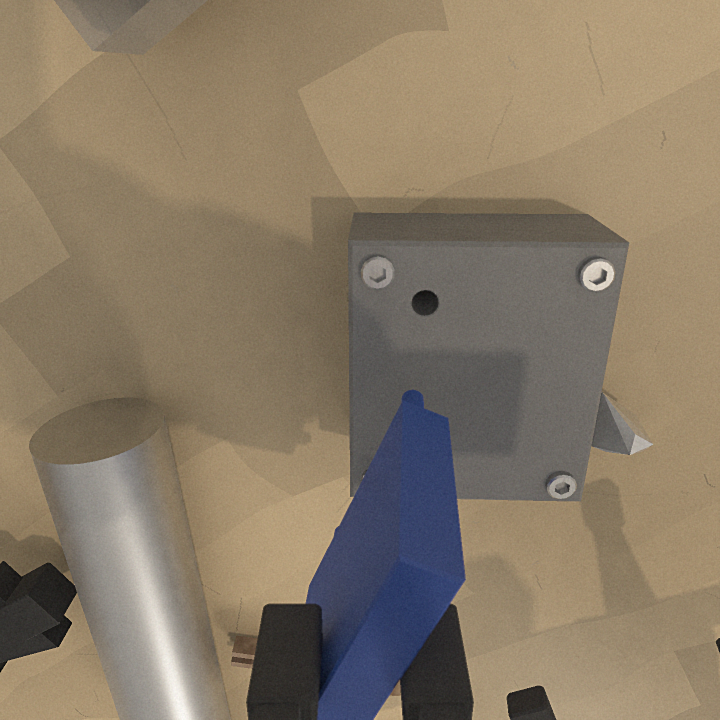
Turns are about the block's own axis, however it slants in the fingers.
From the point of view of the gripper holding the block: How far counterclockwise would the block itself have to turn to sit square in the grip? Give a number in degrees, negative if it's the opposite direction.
22.1
